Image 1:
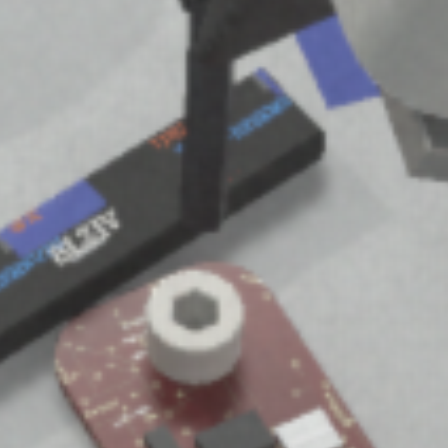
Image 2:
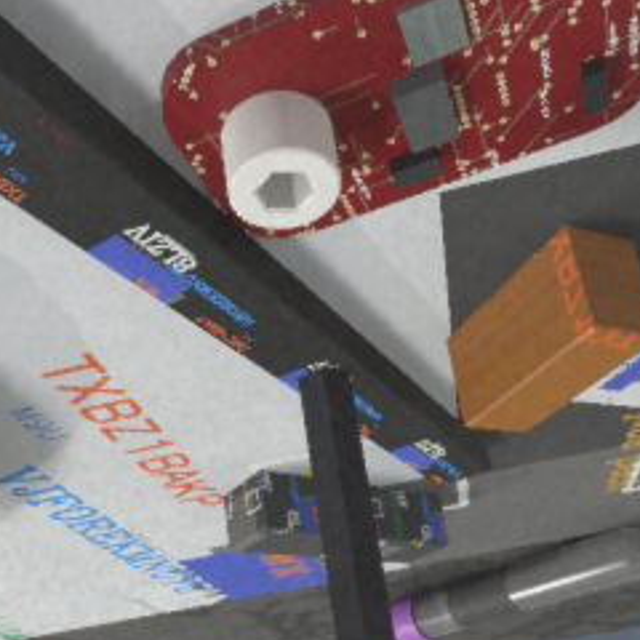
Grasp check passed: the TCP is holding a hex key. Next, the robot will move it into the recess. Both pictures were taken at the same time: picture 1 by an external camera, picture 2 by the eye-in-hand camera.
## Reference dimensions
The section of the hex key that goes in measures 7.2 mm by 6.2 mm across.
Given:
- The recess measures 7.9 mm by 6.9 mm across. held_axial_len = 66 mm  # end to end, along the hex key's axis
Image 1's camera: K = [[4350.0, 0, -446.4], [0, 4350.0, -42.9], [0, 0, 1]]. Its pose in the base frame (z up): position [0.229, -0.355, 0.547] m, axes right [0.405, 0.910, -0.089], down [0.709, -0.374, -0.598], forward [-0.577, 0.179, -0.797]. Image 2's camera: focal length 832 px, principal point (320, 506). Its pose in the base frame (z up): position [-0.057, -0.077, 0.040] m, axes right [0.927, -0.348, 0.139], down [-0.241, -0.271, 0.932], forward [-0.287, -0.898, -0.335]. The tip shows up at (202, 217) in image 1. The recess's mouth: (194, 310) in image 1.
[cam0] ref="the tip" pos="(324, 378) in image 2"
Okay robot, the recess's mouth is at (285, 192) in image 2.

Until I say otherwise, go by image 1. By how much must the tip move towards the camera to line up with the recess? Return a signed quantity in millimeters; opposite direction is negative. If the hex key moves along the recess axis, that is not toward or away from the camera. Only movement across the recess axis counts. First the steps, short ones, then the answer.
Image 1: tip at (202, 217), recess at (194, 310)
Image 2: tip at (324, 378), recess at (285, 192)
Let g be the gap along the axis, d the offset away from image 1's camera, and s the offset to the right in image 1
s ≈ 0.4 mm
In image 1 it looks 14.0 mm out along the axis: 0.53 g + 0.85 d = 14.0
In image 2 it looks 21.3 mm out along the axis: 0.76 g - 0.17 d - 0.63 s = 21.3
Solving: g = 28.1 mm, d = -1.1 mm
Answer: -1.1

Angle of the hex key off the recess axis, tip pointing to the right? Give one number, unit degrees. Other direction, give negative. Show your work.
Tip at (202, 217)
30 mm back along its center line: (208, 104)
If it were straight, that would be at (208, 104)
The difference has a component of 0.0 px to the right
At about 6.96 px/mm, that's 0.0 / 6.96 = 0.0 mm
Its tail end leans asin(0.0 / 30) = 0° that way
Answer: 0

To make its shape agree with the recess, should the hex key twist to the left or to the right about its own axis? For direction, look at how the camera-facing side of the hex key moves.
Right
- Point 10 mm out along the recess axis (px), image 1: (196, 275)
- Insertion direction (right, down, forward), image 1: [0.09, 0.60, 0.80]
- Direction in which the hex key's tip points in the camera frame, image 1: [0.09, 0.60, 0.80]
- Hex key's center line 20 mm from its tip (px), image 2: (349, 534)
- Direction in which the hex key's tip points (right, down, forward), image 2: [-0.14, -0.93, 0.33]
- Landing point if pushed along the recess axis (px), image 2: (294, 191)
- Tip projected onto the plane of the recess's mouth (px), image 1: (196, 316)

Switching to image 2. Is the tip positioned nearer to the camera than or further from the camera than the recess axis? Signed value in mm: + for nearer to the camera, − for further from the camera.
0.1

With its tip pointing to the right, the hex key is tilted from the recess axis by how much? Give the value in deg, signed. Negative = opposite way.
0
